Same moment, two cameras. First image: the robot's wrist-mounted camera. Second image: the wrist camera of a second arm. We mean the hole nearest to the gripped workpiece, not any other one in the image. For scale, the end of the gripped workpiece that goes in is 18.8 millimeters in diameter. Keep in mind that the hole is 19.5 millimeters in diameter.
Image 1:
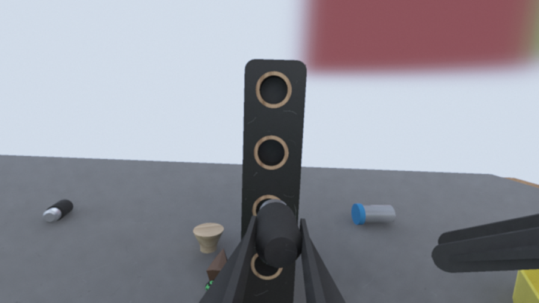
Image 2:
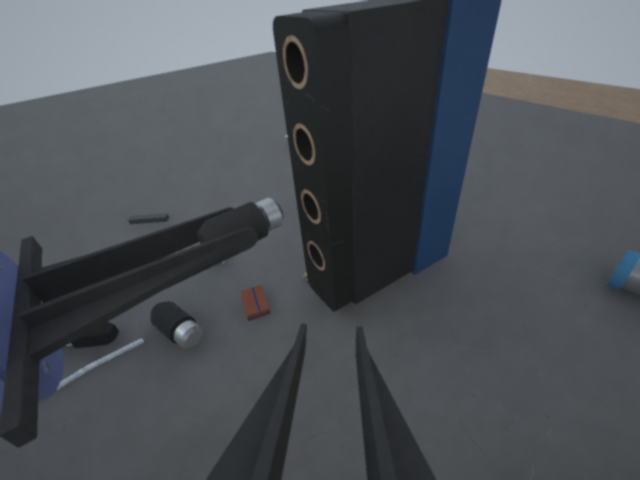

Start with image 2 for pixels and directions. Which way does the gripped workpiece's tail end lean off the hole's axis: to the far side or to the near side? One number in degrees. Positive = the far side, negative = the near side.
-5
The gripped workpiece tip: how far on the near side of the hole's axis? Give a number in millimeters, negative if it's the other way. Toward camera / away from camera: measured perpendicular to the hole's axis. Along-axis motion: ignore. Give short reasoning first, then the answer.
Image 2: tip at [277, 210], hole at [310, 206]
Image 1: tip at [273, 211], hole at [268, 210]
Let g be the gap along the axis, d the offset away from image 2's camera, and s the offset downward in image 2
s ≈ -5.9 mm
In image 2 it looks 19.6 mm out along the axis: 0.91 g + 0.41 d + 0.01 s = 19.6
In image 1 it looks 3.2 mm across the axis (right is positive): -0.76 d + 0.65 s = 3.2
Solving: g = 25.8 mm, d = -9.3 mm
Answer: 9.3
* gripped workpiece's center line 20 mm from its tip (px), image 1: [276, 225]
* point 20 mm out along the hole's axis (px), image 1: [267, 222]
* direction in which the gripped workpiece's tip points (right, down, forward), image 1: [-0.05, -0.15, 0.99]
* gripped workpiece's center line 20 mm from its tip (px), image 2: [249, 223]
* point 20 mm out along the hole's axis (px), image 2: [284, 217]
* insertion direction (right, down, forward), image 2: [0.83, -0.39, 0.39]
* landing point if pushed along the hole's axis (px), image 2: [312, 196]
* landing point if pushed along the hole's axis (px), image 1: [275, 198]
